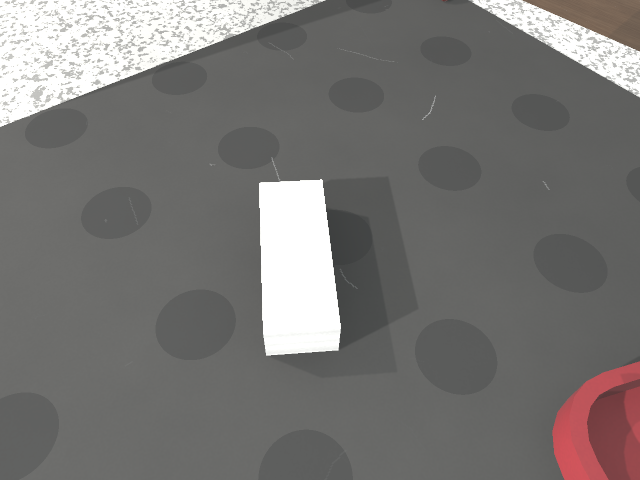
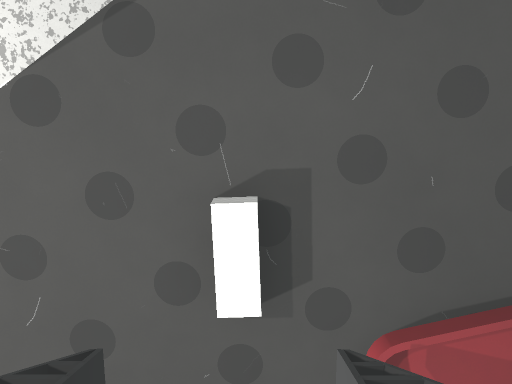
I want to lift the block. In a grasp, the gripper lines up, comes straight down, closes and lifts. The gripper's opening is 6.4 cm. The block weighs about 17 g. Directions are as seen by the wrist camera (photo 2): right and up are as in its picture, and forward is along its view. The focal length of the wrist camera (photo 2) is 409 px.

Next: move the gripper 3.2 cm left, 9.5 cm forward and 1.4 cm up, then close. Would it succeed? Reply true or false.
false
